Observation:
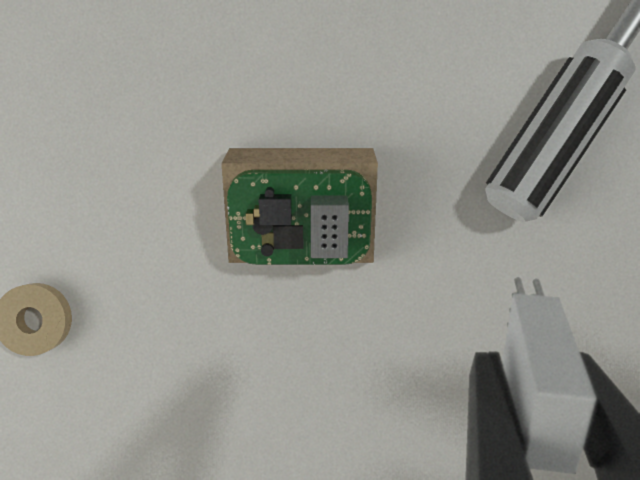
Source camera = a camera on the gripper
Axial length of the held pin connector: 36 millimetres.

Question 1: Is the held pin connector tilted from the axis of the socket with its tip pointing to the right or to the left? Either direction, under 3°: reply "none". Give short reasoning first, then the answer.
Tip at (522, 303)
30 mm back along its center line: (549, 406)
If it were straight, that would be at (583, 402)
The difference has a component of 33.2 px to the left
At about 6.61 px/mm, that's 33.2 / 6.61 = 5.0 mm
Its tail end leans asin(5.0 / 30) = 10° that way, so its tip points to the right
Final answer: Right
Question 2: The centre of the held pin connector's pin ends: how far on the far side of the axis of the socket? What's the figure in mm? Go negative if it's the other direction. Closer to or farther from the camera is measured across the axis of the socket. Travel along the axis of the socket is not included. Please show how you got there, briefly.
Tip at (522, 303), socket at (329, 232)
Gap along the axis ≈ 81.4 mm
Pushed straight in, it lands at (445, 175)
Its miss has a component of 22.3 px nearer to the camera
Scale that way ≈ 2.77 px/mm
Offset = 22.3 / 2.77 = 8.1 mm
Final answer: -8.1
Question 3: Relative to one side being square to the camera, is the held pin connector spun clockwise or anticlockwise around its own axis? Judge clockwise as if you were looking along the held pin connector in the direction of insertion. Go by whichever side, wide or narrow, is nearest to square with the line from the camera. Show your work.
Across its tip, its midline runs from (510, 302) to (535, 304)
Square to the camera, that would run from (511, 305) to (535, 300)
So it's rolled about 20° clockwise
Final answer: Clockwise
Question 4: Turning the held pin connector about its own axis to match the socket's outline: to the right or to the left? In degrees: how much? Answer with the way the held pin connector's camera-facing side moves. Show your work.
Across its tip, its midline runs from (510, 302) to (535, 304)
Matched to the socket, that would run from (510, 302) to (535, 304)
So it's rolled about 0°
Final answer: 0°
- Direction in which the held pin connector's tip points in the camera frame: [0.16, -0.44, 0.88]
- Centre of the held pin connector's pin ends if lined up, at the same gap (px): (335, 383)
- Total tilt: 10°
